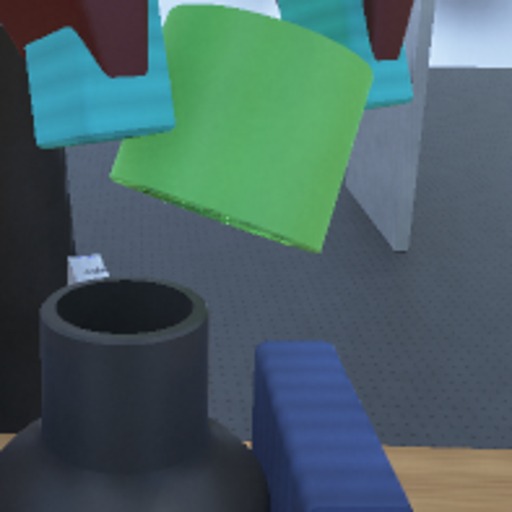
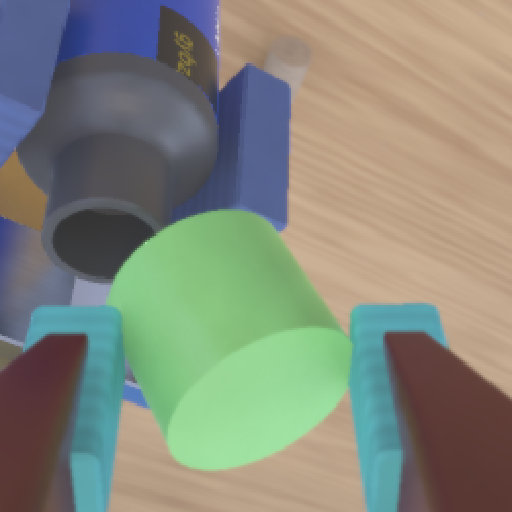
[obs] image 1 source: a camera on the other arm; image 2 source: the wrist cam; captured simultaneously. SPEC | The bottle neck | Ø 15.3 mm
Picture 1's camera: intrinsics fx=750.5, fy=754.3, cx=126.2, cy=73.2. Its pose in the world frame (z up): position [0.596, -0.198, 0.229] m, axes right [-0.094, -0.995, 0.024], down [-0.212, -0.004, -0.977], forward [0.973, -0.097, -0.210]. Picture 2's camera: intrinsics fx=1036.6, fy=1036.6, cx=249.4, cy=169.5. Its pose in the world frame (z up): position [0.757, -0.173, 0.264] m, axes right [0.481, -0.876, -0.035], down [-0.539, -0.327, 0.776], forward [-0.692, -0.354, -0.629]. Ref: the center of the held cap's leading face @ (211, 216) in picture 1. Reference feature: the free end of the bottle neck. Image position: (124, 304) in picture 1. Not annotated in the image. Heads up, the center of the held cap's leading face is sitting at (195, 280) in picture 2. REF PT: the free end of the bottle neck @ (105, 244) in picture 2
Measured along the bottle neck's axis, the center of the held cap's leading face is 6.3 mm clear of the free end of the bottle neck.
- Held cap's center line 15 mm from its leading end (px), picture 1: (258, 75)
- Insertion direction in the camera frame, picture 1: [0.00, 1.00, 0.08]
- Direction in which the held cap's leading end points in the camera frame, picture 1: [-0.34, 0.93, -0.16]
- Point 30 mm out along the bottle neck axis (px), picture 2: (79, 471)
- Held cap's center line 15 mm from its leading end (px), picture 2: (252, 379)
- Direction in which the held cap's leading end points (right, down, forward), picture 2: [-0.43, -0.62, 0.65]
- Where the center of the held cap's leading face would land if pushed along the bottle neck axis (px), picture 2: (197, 239)
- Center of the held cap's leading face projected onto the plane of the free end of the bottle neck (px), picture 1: (211, 278)
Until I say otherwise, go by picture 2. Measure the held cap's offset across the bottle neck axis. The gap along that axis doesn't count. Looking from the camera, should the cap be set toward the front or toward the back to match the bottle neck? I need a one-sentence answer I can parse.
It should be set toward the back.
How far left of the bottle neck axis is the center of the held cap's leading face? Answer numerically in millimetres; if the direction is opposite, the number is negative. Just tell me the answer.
-10.8
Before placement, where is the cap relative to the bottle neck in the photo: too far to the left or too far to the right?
It's too far to the right.
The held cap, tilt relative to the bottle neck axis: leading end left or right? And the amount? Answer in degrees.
Left, 24°
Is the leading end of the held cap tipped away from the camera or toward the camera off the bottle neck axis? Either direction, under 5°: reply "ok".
ok
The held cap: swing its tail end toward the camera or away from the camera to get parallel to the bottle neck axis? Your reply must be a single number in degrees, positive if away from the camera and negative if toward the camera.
3
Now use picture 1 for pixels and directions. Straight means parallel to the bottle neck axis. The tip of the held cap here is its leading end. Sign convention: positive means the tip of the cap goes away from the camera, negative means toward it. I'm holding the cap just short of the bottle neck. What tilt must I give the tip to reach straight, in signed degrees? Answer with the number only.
16
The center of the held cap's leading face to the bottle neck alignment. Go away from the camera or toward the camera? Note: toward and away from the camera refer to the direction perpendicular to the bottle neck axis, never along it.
Toward
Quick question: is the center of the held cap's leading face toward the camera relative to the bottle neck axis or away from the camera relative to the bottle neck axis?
Away
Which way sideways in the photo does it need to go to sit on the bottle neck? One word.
left
